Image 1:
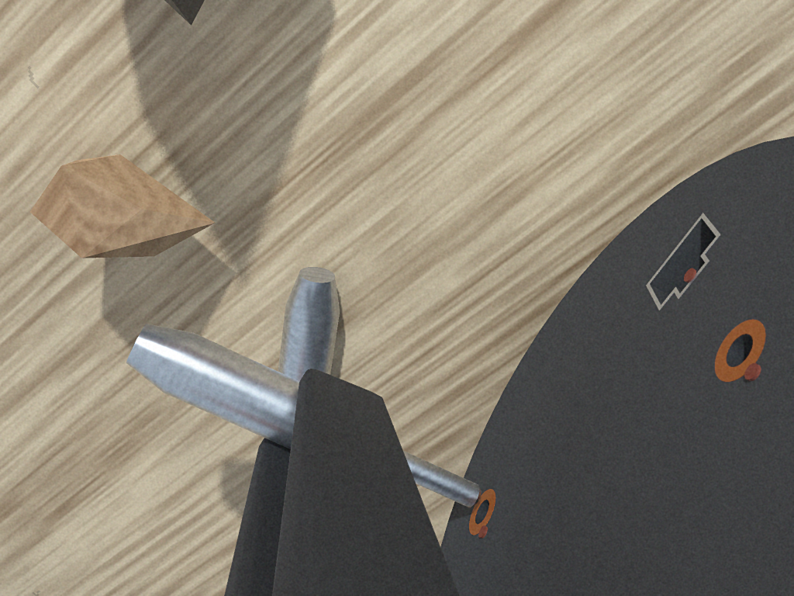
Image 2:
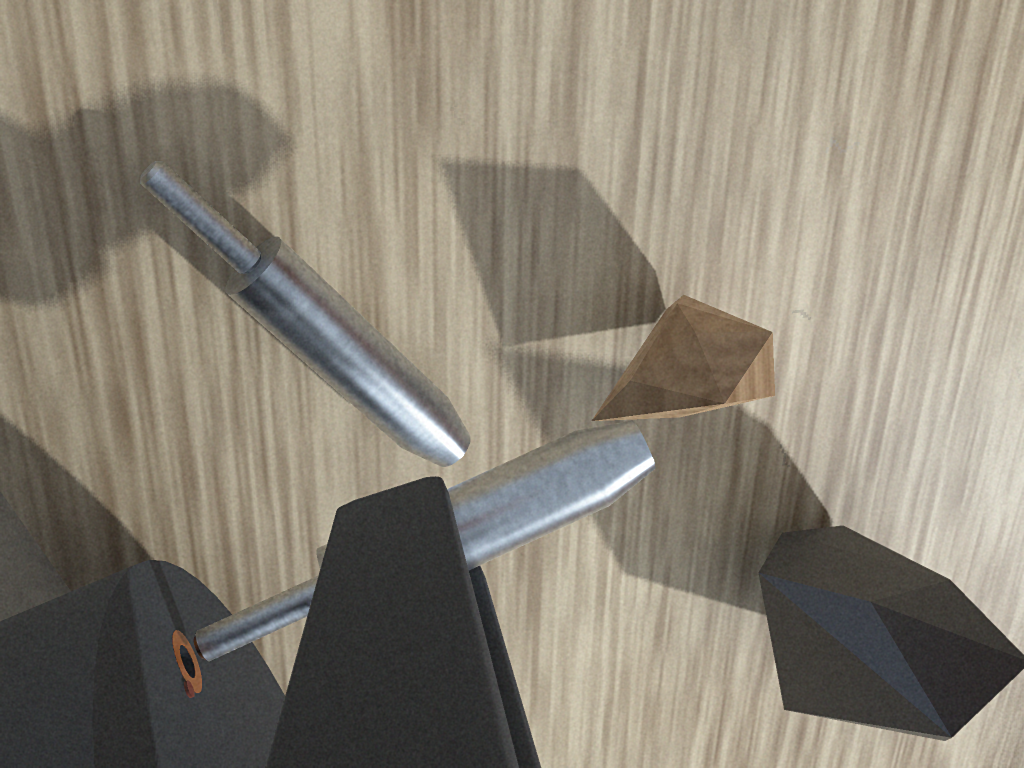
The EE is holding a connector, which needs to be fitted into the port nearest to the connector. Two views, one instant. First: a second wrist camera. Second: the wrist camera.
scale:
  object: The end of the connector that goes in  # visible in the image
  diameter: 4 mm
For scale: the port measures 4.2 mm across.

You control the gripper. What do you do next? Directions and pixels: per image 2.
Move the connector 0.9 mm down in the image and 2.1 mm closer to the camera. Then guide it straight in.
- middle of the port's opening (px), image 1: (482, 511)
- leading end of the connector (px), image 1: (476, 497)
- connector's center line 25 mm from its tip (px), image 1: (340, 435)
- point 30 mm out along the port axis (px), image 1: (319, 432)
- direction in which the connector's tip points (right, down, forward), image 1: [0.88, 0.43, 0.18]
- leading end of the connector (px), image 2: (198, 648)
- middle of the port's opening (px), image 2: (187, 661)
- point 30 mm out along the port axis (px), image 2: (419, 562)
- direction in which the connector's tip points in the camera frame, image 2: [-0.91, 0.41, -0.04]
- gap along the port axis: 1.3 mm
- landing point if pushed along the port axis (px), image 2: (189, 652)
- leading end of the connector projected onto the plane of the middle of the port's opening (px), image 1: (483, 500)
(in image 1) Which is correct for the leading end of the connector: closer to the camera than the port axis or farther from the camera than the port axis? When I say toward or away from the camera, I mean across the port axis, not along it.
farther
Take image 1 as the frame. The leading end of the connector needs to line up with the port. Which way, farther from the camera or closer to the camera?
closer
